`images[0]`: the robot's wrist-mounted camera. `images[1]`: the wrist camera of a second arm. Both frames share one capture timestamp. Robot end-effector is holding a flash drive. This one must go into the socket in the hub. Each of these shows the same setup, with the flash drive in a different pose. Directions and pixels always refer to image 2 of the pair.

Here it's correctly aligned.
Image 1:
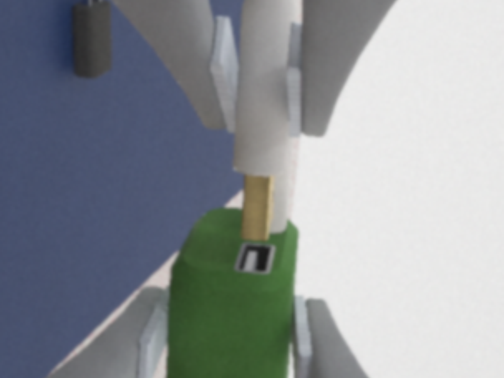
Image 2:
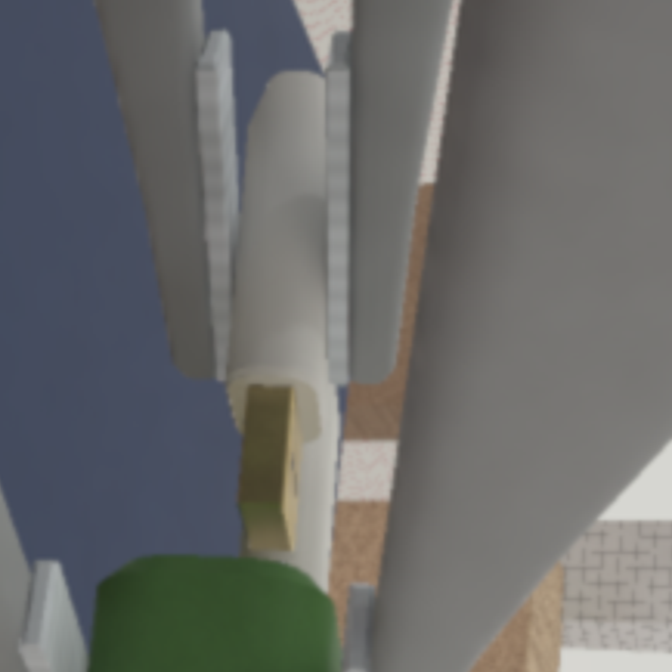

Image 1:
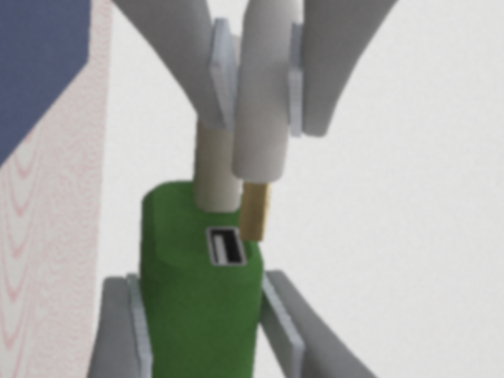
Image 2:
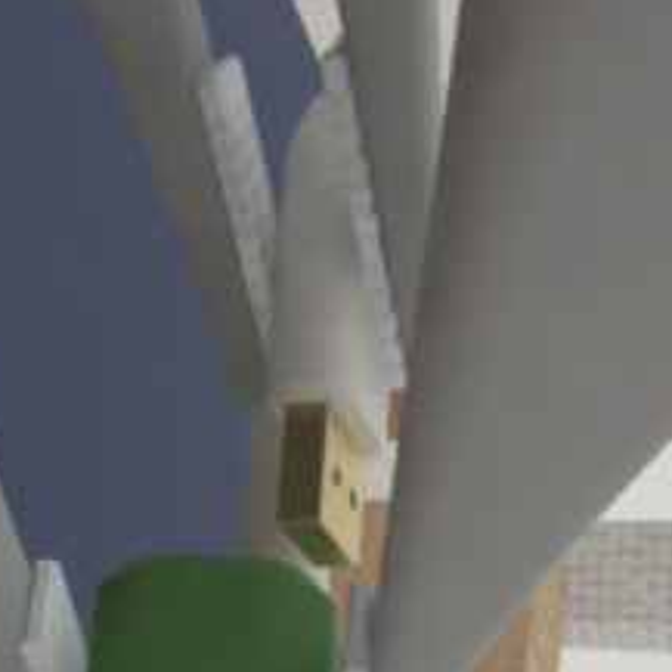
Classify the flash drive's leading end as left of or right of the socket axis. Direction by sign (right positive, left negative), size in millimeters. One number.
4.9

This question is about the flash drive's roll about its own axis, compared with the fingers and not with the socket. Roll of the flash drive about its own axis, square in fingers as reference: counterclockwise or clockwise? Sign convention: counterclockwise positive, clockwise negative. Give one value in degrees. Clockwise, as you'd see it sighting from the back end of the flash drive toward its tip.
-0.1

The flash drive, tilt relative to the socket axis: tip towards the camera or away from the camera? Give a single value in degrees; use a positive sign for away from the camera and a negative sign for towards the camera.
-1.4

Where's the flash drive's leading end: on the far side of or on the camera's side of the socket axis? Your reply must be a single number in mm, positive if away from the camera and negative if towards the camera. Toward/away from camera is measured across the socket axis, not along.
-0.5

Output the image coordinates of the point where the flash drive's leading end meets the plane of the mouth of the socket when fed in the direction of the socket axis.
[315, 586]

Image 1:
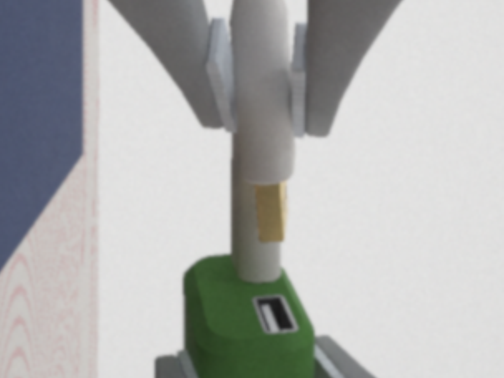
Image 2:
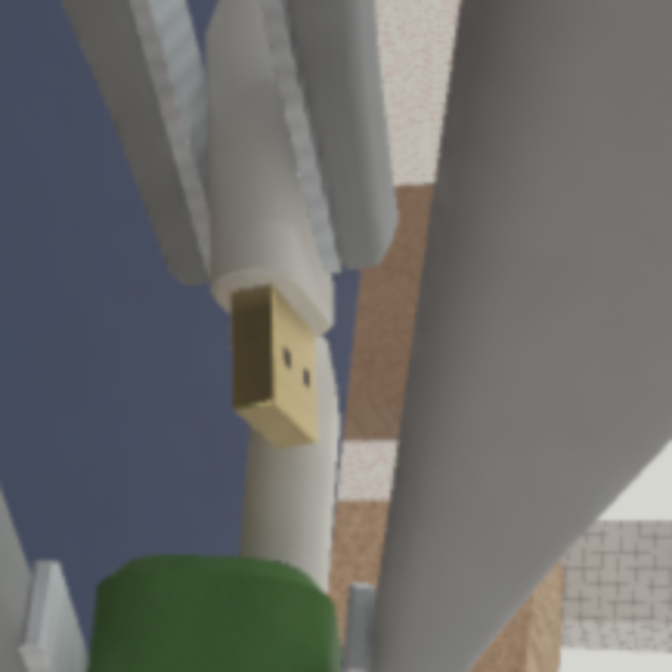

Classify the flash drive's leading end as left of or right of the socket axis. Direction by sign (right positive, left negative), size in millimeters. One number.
0.2

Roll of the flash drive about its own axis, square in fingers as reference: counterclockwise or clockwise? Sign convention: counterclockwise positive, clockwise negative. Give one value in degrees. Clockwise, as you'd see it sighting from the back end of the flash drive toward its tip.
0.5

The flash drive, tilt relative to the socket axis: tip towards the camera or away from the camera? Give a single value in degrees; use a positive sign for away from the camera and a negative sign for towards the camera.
3.2

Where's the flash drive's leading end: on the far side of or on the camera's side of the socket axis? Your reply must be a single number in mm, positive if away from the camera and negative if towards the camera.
1.5

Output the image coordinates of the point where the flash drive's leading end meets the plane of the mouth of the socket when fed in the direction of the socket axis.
[263, 589]

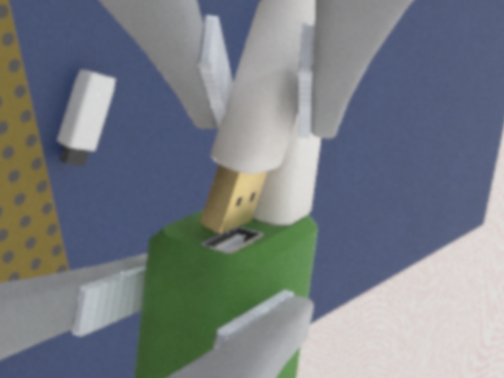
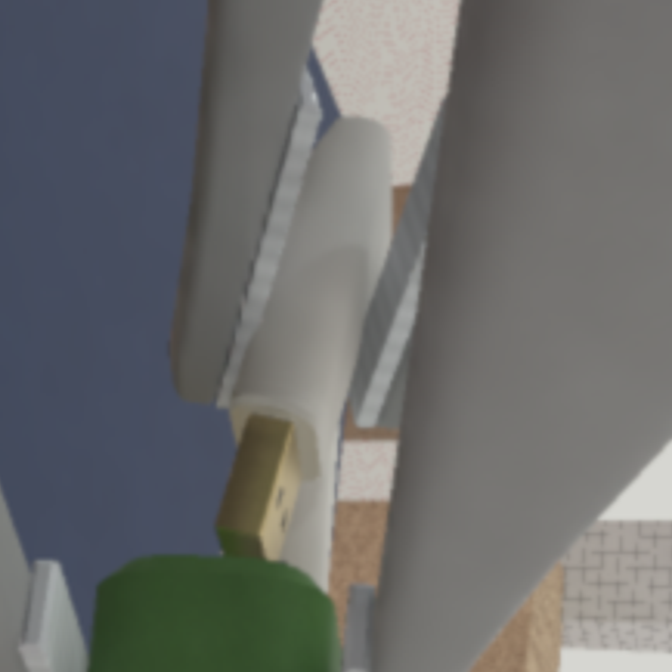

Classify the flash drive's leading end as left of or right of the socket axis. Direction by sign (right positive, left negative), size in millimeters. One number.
-2.0

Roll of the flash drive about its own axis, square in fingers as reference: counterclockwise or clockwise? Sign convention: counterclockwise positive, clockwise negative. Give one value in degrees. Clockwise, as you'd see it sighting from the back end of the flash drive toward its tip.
-21.5

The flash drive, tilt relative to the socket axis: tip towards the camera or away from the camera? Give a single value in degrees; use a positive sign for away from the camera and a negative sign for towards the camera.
-1.4

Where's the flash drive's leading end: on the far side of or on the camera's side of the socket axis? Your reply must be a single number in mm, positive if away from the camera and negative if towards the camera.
0.4

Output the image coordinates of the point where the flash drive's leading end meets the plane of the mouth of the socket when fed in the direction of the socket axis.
[240, 583]

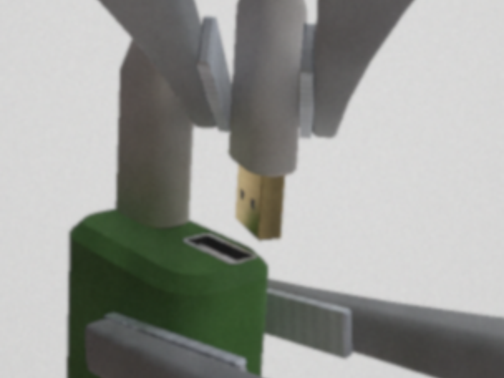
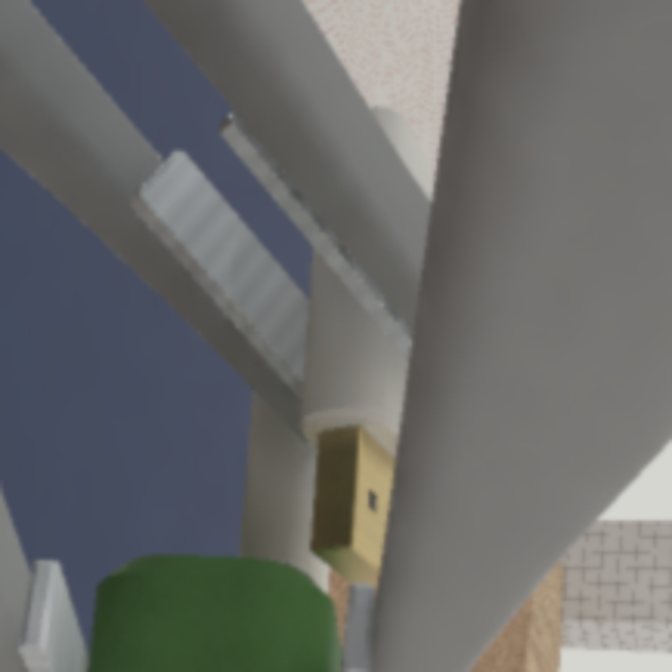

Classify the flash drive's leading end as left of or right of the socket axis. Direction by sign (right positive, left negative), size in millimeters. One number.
8.8

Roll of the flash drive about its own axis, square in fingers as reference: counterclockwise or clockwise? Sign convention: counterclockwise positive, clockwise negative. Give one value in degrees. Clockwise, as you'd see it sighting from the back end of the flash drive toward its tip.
26.8

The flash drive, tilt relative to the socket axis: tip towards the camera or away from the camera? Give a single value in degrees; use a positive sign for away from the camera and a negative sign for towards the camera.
0.0

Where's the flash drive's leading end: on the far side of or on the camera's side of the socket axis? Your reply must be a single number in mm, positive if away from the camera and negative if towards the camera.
-0.6

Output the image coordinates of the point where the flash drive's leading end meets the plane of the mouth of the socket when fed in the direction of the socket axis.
[356, 588]
